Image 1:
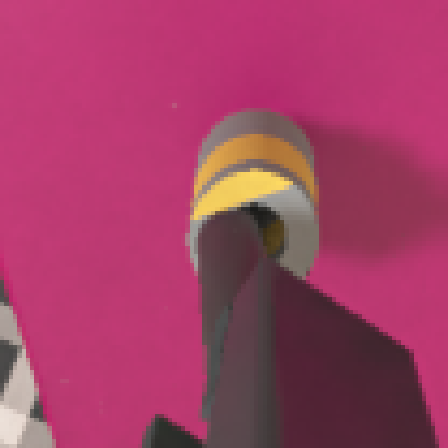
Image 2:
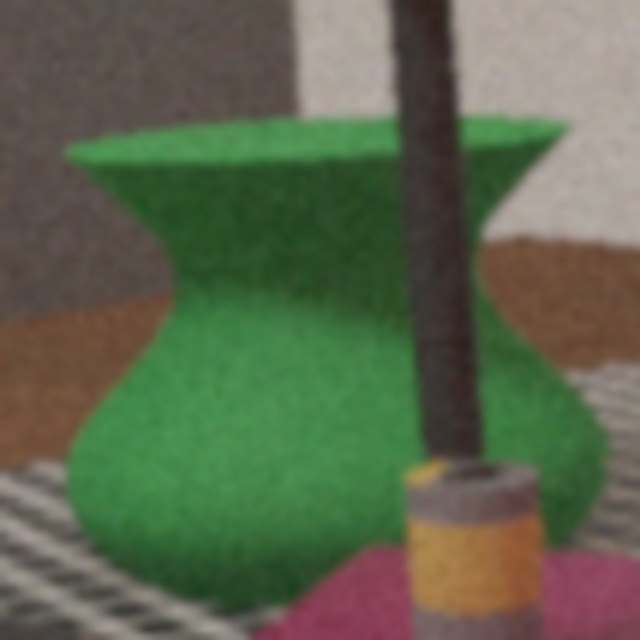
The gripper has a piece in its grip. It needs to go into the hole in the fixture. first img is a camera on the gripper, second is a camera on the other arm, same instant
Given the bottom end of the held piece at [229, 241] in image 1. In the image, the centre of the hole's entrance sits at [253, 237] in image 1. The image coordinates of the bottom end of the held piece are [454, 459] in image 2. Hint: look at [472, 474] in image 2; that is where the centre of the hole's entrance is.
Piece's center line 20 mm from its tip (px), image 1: [236, 294]
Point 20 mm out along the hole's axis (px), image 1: [251, 306]

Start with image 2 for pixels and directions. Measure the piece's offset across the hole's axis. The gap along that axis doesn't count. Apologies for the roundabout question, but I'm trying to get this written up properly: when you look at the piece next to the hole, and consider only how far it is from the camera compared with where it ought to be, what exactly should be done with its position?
Move it farther from the camera

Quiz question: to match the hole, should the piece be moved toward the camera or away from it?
Away from it
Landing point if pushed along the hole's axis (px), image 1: [229, 234]
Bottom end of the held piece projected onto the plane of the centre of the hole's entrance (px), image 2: [455, 479]
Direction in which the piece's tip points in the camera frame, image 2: [0.07, 0.98, 0.18]
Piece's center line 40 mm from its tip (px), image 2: [427, 98]
